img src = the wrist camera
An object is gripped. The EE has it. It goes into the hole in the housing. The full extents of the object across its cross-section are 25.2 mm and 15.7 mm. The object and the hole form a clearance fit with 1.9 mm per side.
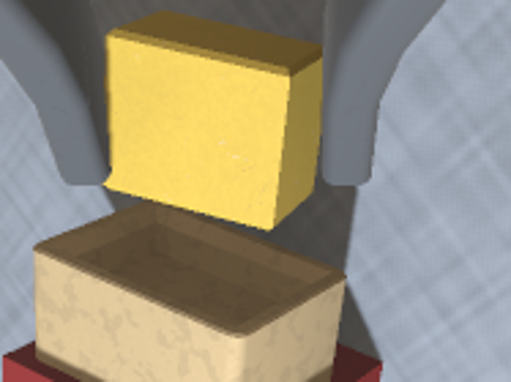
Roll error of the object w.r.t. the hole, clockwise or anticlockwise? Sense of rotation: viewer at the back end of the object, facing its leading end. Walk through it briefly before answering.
Across its leading end, its midline runs from (133, 173) to (287, 213)
Matched to the hole, that would run from (144, 168) to (278, 219)
So it's rolled about 13° anticlockwise
So: anticlockwise
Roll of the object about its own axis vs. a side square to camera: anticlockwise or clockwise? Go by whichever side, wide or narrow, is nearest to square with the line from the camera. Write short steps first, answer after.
Across its leading end, its midline runs from (133, 173) to (287, 213)
Square to the camera, that would run from (124, 184) to (292, 202)
So it's rolled about 22° clockwise
So: clockwise
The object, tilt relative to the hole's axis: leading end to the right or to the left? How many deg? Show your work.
Leading end at (209, 193)
20 mm back along its center line: (221, 46)
If it were straight, that would be at (220, 46)
The difference has a component of 1.1 px to the right
At about 7.75 px/mm, that's 1.1 / 7.75 = 0.1 mm
Its back end leans asin(0.1 / 20) = 0° that way
So: 0 degrees
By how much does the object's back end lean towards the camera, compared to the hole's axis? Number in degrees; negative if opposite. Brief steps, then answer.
Leading end at (209, 193)
20 mm back along its center line: (221, 46)
If it were straight, that would be at (220, 46)
The difference has a component of 0.5 px further from the camera
At about 2.11 px/mm, that's 0.5 / 2.11 = 0.2 mm
Its back end leans asin(0.2 / 20) = 1° that way, so its leading end points nearer to the camera
So: -1
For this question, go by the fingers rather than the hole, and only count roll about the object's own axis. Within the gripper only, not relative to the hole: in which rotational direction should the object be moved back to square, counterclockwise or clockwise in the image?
Counterclockwise
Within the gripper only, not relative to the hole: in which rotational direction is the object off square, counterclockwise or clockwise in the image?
Clockwise
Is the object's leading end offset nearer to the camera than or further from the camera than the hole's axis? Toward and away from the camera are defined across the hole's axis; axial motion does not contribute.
further
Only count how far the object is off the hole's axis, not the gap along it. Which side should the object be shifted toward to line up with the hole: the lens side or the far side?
the lens side
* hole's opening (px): (192, 259)
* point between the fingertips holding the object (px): (217, 141)
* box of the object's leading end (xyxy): [109, 160, 304, 230]
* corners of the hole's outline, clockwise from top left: (69, 246), (157, 210), (313, 271), (233, 316)
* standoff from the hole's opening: 9.1 mm
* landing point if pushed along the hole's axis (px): (204, 253)
